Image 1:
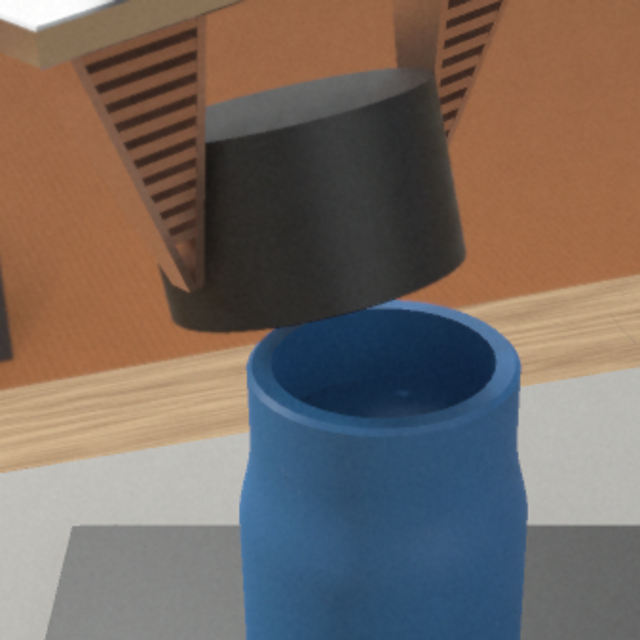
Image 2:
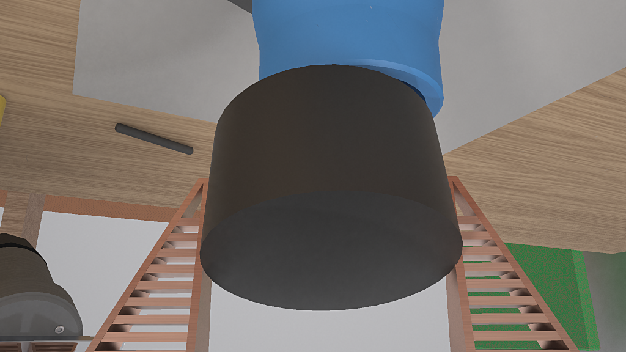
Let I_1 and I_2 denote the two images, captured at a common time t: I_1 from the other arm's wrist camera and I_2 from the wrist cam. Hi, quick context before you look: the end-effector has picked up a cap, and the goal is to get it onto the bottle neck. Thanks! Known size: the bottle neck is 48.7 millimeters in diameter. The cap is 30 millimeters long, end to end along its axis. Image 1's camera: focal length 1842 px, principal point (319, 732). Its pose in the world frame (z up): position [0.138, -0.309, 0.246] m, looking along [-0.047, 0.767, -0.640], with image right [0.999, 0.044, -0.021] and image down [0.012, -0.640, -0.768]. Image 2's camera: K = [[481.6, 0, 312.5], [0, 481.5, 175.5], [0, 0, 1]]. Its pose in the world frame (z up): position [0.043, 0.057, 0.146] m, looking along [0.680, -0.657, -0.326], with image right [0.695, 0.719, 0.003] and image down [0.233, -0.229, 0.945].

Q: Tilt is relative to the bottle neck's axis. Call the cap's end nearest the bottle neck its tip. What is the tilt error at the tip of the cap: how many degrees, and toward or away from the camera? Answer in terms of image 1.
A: 14° toward the camera
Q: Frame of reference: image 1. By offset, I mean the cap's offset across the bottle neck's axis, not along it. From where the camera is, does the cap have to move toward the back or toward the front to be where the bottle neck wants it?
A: front
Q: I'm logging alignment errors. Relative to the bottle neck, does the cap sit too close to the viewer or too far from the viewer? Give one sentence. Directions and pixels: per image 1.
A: It sits too far from the viewer.
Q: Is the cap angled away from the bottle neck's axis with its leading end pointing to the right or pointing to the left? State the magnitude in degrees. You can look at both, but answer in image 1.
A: 11° right
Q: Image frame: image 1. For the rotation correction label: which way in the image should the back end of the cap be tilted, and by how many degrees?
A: Right, 11°
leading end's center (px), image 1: (318, 285)
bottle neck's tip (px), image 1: (383, 360)
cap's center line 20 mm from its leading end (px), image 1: (293, 168)
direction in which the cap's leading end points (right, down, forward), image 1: [0.21, 0.88, 0.43]
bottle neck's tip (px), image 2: (349, 112)
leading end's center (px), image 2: (324, 148)
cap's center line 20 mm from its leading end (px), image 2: (328, 219)
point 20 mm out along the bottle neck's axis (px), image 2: (351, 184)
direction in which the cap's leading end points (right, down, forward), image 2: [-0.02, -0.81, 0.59]
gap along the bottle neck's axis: 13.8 mm
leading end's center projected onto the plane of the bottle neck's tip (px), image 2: (324, 96)
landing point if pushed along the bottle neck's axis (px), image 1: (319, 357)
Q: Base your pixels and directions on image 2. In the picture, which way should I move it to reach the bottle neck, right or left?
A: right
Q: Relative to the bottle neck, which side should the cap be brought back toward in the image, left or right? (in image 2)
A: Right
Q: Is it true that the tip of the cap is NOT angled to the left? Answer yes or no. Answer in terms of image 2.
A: no
